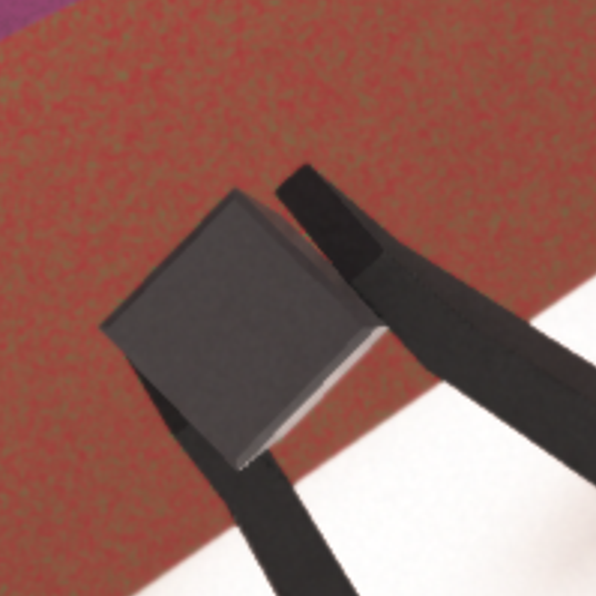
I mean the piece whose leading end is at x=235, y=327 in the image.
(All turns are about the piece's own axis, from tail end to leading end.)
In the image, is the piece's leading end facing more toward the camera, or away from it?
toward

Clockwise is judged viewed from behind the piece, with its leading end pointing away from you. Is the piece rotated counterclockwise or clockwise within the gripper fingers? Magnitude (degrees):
clockwise, 4 deg

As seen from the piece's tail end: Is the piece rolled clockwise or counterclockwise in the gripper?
clockwise

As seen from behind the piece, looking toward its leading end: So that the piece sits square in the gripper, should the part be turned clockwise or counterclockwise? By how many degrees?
counterclockwise, 4 deg
